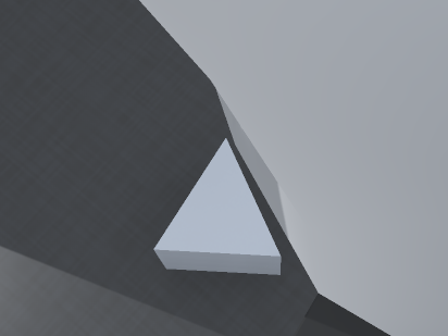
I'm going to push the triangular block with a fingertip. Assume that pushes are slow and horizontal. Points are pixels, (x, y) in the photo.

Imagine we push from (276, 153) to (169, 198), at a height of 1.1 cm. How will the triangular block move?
It slides, and turns counterclockwise by about 70° (seen from above).
